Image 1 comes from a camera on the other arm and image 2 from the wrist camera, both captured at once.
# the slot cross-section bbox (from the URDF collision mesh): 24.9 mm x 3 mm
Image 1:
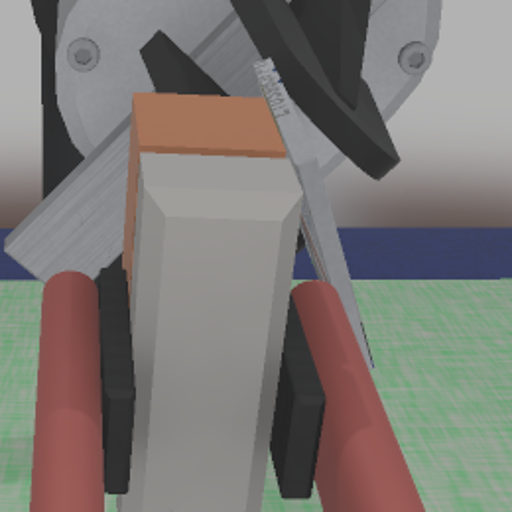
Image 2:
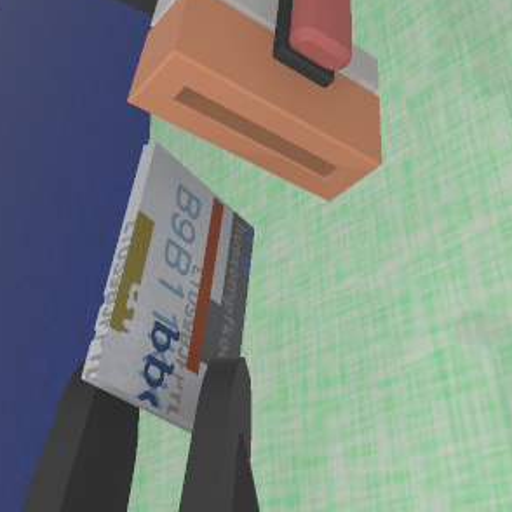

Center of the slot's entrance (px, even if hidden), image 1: (183, 262)
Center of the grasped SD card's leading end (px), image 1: (337, 271)
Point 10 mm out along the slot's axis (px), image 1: (176, 220)
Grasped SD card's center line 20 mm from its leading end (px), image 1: (303, 191)
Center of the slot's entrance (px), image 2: (260, 136)
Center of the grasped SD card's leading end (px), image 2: (203, 189)
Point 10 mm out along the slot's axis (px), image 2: (253, 197)
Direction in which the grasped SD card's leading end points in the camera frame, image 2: [0.00, -0.72, 0.69]
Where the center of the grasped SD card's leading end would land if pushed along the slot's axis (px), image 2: (203, 188)
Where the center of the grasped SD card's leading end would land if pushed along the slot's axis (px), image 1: (337, 272)
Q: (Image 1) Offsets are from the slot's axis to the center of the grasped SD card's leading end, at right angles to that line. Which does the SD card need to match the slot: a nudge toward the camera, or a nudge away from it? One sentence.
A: It needs a nudge toward the camera.
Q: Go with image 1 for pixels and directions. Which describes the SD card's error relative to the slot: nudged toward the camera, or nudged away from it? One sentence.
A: It's nudged away from the camera.
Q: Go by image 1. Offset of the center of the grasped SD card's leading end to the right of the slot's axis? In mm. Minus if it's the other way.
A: +13.8
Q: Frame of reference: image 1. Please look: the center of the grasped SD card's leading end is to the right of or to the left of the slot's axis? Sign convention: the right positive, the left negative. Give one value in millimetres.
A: +13.8
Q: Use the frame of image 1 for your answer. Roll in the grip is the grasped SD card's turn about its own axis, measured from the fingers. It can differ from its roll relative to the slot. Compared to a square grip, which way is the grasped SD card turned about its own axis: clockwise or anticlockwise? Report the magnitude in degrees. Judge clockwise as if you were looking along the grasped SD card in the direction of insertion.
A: 28 degrees anticlockwise
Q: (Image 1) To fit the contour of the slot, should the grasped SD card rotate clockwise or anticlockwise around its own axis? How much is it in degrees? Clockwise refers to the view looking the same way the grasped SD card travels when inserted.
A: 22 degrees anticlockwise
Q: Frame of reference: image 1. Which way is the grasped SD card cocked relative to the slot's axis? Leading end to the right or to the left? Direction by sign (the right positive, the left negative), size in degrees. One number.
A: 0
